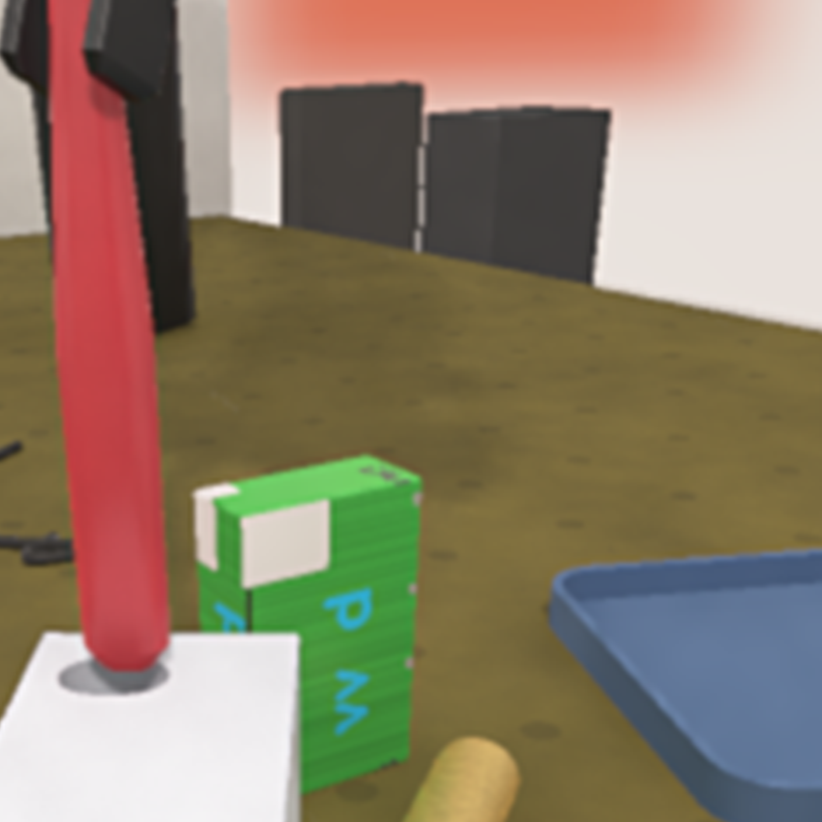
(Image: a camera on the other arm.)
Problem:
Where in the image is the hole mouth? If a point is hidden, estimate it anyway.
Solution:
(113, 676)
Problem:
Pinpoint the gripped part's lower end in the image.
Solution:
(128, 663)
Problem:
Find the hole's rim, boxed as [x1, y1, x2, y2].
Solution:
[57, 657, 169, 695]
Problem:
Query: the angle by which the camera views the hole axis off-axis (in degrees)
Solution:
64°
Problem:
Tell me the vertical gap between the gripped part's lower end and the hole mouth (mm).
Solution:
0.1 mm
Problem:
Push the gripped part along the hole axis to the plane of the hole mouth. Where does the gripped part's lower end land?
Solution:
(128, 664)
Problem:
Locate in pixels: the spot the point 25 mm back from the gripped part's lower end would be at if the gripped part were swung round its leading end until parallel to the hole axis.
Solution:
(118, 523)
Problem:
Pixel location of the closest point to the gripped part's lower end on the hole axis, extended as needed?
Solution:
(113, 675)
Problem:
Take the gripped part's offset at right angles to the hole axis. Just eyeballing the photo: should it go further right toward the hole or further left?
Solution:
It should go further left.
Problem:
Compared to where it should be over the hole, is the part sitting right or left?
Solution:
right
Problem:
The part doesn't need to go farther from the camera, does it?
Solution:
No, it doesn't.
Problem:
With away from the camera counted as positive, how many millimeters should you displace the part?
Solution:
-4.1 mm
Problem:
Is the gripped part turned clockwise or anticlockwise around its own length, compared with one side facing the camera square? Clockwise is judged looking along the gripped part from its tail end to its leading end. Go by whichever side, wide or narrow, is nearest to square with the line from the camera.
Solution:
Clockwise
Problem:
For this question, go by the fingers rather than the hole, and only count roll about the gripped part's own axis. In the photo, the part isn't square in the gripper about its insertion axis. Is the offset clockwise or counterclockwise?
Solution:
Counterclockwise
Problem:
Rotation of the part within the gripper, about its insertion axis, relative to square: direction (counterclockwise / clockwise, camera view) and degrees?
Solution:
counterclockwise, 29°
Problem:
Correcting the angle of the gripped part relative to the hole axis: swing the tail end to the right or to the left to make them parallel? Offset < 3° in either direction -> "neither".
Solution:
neither
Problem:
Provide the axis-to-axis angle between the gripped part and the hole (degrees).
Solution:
0°
